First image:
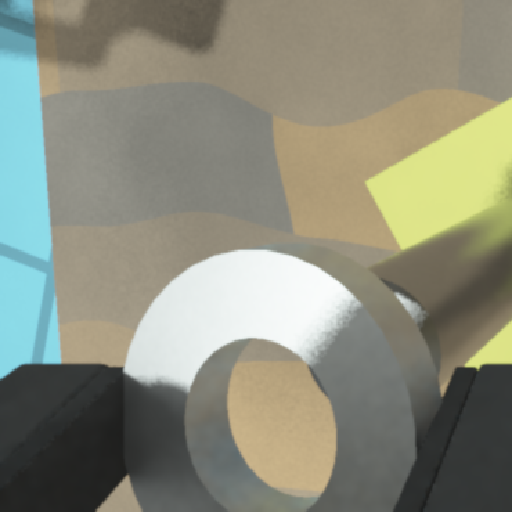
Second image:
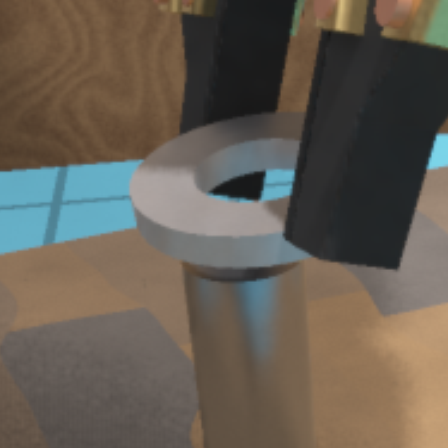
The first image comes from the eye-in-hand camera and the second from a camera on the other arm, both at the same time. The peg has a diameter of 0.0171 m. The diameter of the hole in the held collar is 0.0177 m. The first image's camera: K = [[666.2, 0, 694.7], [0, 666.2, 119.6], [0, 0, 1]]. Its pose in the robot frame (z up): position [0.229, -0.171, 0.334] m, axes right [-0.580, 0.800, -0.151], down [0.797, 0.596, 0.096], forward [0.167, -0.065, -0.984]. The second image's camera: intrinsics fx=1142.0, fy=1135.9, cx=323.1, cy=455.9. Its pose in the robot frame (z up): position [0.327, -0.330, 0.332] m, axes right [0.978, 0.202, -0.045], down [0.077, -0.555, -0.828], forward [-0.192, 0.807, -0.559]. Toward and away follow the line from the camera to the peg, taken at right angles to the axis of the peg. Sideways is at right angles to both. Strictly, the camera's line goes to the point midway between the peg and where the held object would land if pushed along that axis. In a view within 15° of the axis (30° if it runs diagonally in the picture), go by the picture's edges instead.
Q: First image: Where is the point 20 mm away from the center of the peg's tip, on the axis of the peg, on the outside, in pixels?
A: (221, 452)

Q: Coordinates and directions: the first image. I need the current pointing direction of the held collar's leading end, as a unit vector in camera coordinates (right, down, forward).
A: [0.23, 0.00, 0.97]

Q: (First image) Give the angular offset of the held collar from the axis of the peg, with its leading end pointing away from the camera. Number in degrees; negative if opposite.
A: -1

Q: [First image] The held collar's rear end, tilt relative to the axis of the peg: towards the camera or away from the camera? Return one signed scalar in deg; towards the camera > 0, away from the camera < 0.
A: -1

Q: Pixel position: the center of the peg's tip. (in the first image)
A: (371, 349)

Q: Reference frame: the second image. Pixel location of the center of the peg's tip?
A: (242, 255)

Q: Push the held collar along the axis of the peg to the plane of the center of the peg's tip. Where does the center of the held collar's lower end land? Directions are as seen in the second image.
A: (269, 258)

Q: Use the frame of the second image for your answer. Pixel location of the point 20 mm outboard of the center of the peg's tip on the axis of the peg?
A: (229, 111)

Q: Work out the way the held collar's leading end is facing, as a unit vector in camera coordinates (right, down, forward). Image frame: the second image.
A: [0.10, 0.75, 0.65]

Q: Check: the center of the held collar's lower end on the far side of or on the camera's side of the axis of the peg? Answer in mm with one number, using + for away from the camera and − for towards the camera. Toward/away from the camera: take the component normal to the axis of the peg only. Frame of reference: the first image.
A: 3.9

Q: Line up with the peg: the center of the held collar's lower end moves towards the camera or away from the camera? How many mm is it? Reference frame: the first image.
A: 3.9 mm towards

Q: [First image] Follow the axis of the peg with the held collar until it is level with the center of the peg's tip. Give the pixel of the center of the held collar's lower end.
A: (350, 372)

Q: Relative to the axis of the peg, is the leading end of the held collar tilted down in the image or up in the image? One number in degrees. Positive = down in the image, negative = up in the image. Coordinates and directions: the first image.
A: 7

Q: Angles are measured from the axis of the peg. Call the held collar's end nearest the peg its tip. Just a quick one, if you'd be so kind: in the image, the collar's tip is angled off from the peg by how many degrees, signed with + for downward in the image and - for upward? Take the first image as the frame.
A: +7°

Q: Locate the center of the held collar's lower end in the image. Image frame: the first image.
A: (297, 410)

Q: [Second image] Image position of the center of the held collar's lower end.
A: (265, 200)

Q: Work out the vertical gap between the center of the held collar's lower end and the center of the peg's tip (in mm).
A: 8.3

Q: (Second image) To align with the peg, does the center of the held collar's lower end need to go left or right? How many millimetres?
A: 3.6 mm left

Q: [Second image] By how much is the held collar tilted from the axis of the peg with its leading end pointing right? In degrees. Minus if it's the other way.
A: 4
